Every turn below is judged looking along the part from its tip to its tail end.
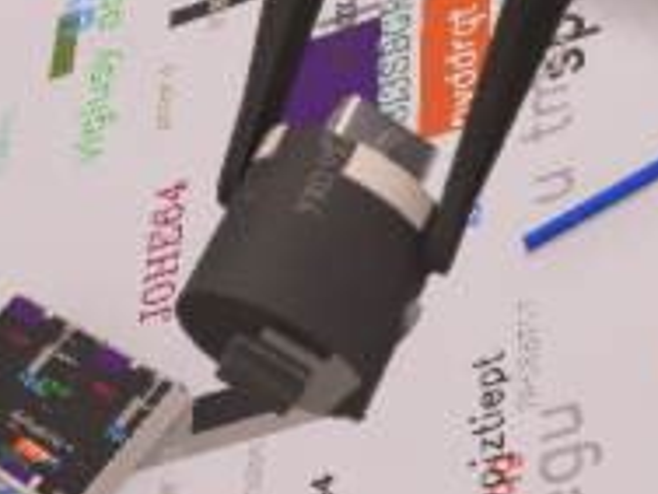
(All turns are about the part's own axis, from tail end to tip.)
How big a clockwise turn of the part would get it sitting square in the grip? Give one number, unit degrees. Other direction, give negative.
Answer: -25
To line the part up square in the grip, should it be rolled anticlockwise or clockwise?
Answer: Anticlockwise
